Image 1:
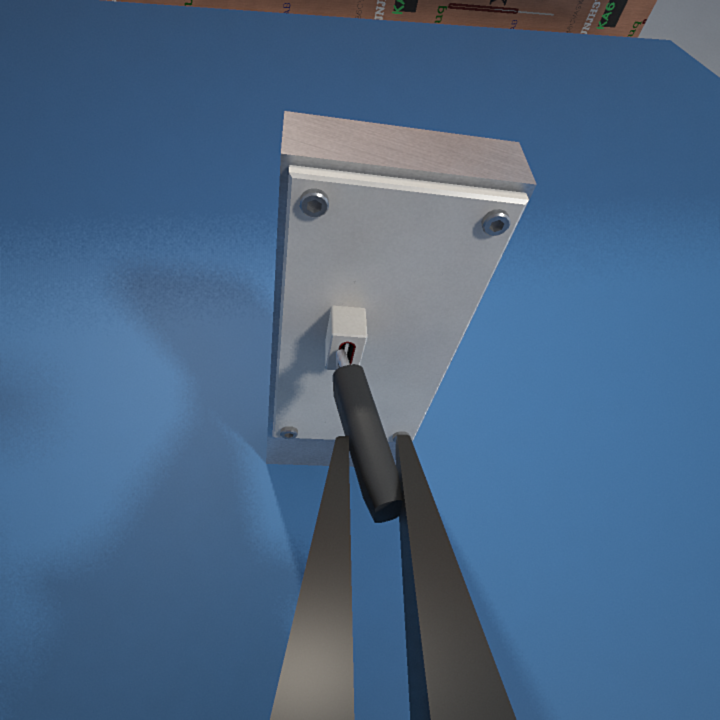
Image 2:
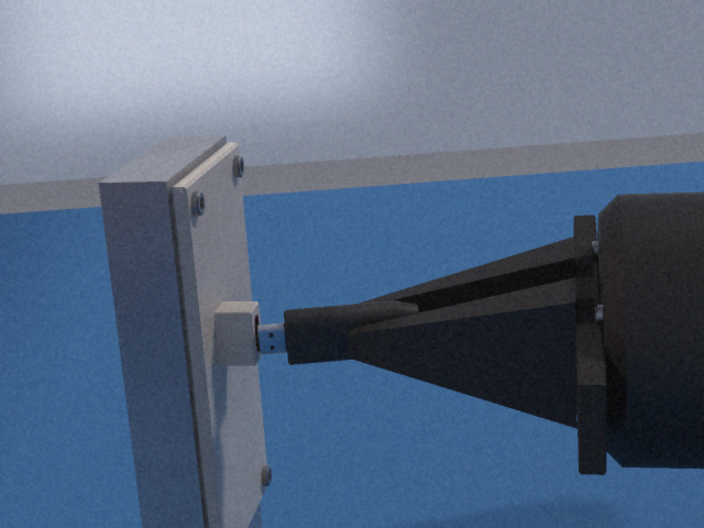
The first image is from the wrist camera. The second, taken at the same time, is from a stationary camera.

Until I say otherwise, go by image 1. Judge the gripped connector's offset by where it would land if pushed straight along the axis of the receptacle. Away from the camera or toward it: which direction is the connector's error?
Away from the camera.
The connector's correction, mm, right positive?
1 mm
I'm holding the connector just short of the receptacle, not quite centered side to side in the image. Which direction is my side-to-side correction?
Rightward.
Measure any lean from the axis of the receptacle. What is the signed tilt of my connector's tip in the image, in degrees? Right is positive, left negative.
-13°
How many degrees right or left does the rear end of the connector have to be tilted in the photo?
13° left.
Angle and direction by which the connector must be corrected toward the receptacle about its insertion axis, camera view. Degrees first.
9° clockwise
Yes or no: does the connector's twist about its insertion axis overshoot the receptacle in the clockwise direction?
No
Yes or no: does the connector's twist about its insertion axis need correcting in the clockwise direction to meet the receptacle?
Yes
